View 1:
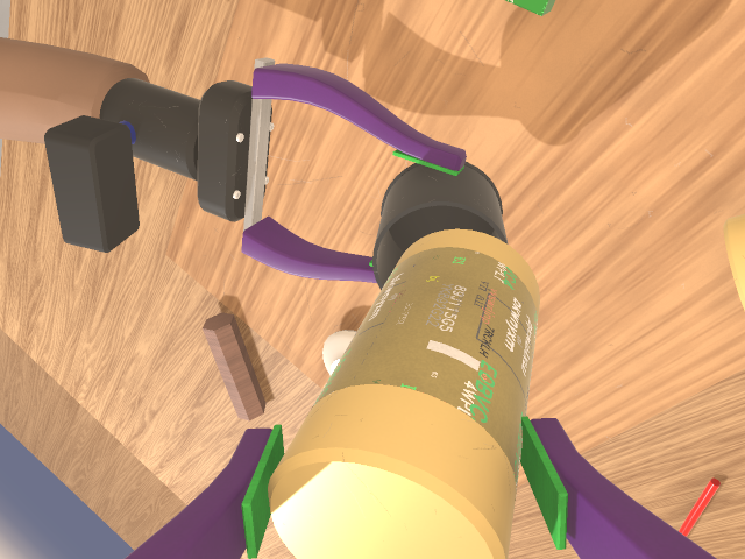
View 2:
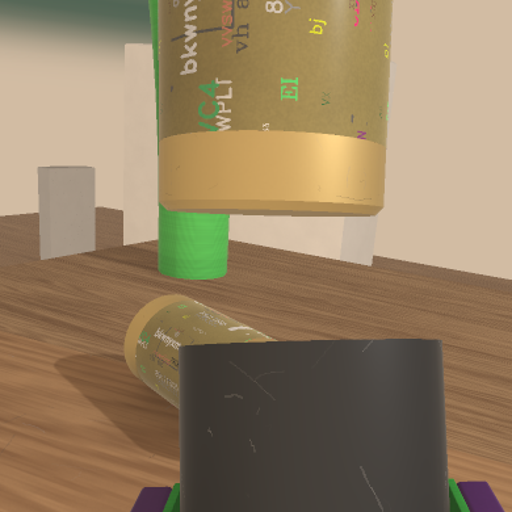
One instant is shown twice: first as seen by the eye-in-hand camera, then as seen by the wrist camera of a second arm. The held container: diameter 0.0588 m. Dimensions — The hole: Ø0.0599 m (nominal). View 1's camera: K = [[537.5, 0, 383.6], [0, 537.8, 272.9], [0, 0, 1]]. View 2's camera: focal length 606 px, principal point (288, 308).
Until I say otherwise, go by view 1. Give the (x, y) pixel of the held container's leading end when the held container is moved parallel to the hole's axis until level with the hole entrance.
(461, 251)

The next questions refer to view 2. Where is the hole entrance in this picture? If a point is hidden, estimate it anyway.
(309, 344)

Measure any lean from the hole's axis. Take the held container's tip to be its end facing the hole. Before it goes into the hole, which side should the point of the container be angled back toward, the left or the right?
It should be angled back toward the right.

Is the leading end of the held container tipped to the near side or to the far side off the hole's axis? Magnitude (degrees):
12° to the far side

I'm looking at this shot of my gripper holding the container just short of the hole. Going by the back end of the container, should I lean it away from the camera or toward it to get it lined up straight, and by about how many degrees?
Away from the camera, 12°

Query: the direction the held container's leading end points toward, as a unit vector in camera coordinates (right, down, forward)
[-0.02, 0.99, 0.13]

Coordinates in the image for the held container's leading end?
(271, 213)

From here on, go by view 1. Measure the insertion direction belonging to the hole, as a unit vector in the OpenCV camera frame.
[0.09, -0.51, 0.86]

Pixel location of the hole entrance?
(440, 265)

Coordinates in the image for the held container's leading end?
(464, 293)

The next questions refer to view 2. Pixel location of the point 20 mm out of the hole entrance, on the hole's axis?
(307, 264)

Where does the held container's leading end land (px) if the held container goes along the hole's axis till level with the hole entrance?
(274, 345)

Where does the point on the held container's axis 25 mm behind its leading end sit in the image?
(273, 116)

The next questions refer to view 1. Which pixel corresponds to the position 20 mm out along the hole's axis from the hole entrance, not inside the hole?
(440, 287)

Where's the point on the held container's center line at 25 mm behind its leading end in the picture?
(451, 329)

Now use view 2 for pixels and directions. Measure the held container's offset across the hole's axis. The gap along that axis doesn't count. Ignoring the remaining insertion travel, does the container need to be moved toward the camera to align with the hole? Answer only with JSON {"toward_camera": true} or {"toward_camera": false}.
{"toward_camera": true}
